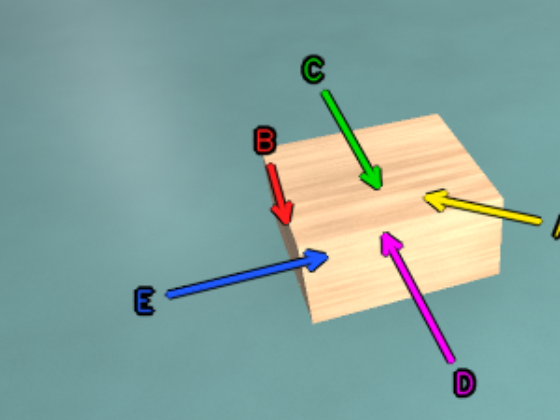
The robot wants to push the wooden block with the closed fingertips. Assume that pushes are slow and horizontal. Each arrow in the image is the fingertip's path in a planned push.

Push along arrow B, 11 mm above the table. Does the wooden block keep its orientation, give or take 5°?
No
